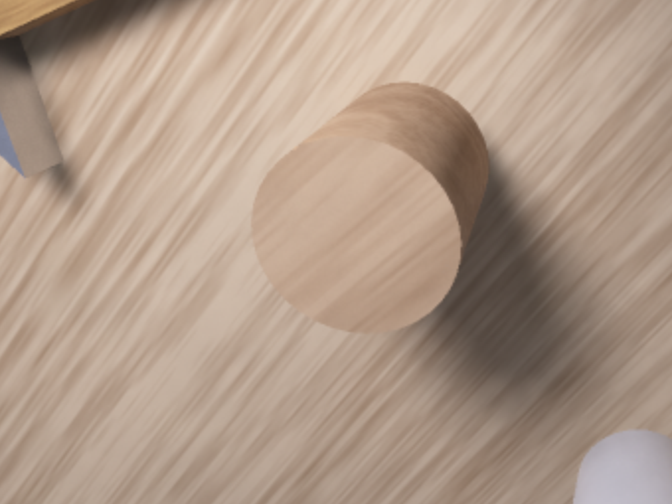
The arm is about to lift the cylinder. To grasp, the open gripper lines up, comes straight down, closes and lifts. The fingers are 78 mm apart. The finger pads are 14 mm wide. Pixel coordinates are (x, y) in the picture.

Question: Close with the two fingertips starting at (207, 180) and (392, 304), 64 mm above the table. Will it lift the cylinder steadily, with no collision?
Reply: No
